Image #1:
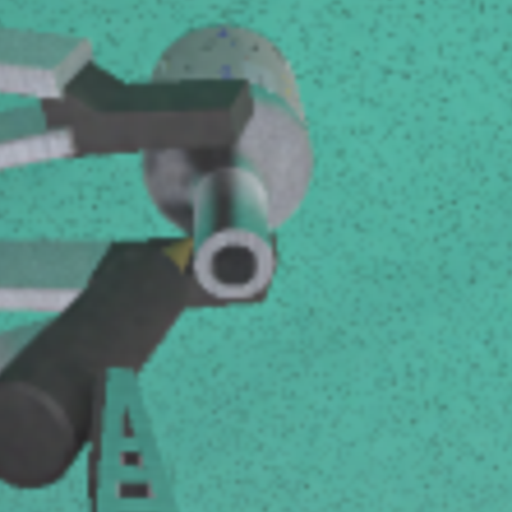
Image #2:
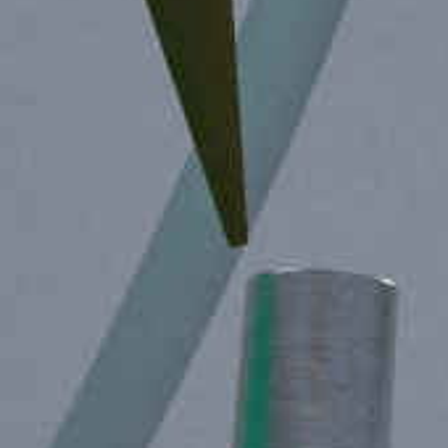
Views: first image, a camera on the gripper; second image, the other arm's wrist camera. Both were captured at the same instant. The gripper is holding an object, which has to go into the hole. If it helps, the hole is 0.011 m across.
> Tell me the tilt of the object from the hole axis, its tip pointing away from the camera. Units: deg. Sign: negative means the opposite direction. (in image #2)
10
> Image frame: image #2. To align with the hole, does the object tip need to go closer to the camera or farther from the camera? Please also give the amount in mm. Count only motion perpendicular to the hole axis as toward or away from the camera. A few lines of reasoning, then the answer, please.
Image #2: tip at (239, 246), hole at (323, 282)
Image #1: tip at (189, 241), hole at (234, 265)
Let g be the gap along the axis, d the offset away from image #2's camera, and s the offset to the right in image #2
s ≈ -9.7 mm
In image #2 it looks 3.4 mm out along the axis: 0.99 g - 0.16 d - 0.01 s = 3.4
In image #1 it looks -9.4 mm across the axis (right is positive): 0.98 d + 0.2 s = -9.4
Solving: g = 2.1 mm, d = -7.6 mm
=> farther, 7.6 mm
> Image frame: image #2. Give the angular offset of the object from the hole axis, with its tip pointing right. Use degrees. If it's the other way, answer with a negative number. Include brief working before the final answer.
Tip at (239, 246)
20 mm back along its center line: (203, 66)
If it were straight, that would be at (254, 72)
The difference has a component of 49.1 px left
At about 9.09 px/mm, that's 49.1 / 9.09 = 5.4 mm
Its tail end leans asin(5.4 / 20) = 16° that way, so its tip points right
=> 16
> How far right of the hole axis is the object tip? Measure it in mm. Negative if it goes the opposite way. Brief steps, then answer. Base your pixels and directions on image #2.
Tip at (239, 246), hole at (323, 282)
Gap along the axis ≈ 2.1 mm
Pushed straight in, it lands at (237, 264)
Its miss has a component of 86.8 px left
Scale that way ≈ 8.96 px/mm
Offset = 86.8 / 8.96 = 9.7 mm
=> -9.7
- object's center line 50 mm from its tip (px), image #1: (119, 320)
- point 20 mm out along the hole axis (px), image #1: (237, 314)
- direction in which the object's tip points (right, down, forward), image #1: [0.23, -0.45, 0.86]
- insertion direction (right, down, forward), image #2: [-0.05, 0.97, -0.23]
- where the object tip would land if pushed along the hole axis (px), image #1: (189, 237)
